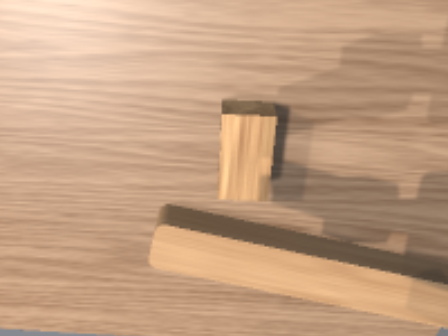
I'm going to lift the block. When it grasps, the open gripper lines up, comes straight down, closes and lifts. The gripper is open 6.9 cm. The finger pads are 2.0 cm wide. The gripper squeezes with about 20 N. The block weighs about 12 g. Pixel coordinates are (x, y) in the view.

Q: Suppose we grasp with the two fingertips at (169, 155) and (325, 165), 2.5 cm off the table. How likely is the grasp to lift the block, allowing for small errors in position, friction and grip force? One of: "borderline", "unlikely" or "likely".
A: unlikely
